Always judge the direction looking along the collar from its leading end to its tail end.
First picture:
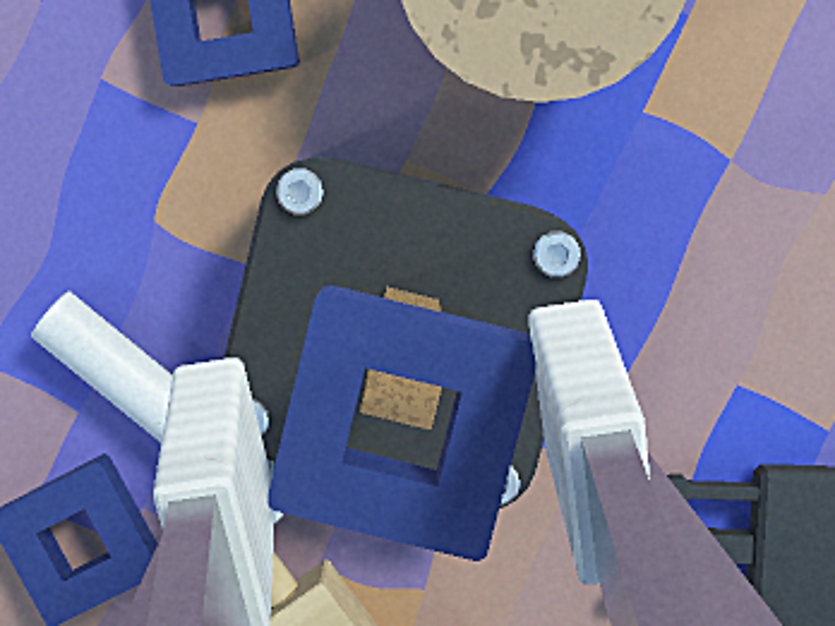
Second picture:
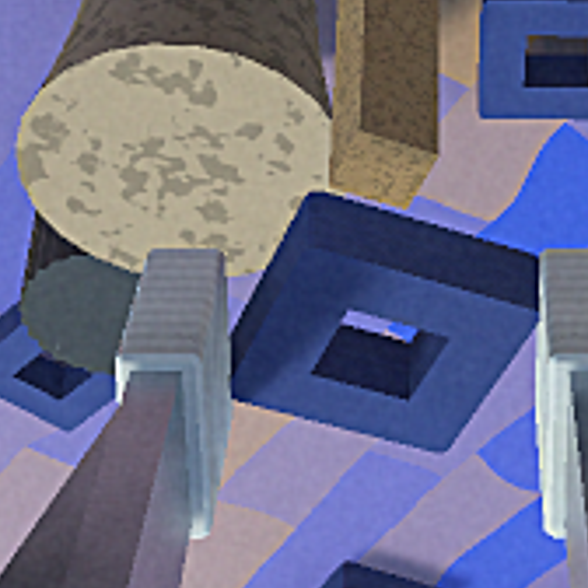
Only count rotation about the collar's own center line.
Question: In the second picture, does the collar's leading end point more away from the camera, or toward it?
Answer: Away
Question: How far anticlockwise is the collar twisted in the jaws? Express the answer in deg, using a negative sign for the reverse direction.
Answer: 23.3
